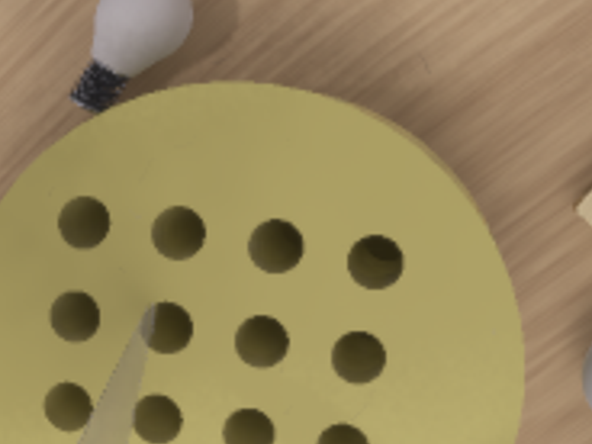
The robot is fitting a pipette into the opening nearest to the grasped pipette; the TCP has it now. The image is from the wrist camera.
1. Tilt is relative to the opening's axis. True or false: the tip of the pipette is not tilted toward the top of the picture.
False
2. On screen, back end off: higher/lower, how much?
Lower, 28°
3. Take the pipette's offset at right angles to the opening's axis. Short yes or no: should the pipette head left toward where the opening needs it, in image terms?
No
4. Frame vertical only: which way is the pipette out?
Toward the top
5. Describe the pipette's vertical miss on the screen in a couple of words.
Too far up
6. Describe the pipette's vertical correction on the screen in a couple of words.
Move it down
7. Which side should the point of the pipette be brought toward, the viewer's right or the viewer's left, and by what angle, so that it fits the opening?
The viewer's left, 2°
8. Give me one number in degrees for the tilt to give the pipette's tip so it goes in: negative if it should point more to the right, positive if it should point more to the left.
+2°
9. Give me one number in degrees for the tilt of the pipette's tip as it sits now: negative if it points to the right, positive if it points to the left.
-2°
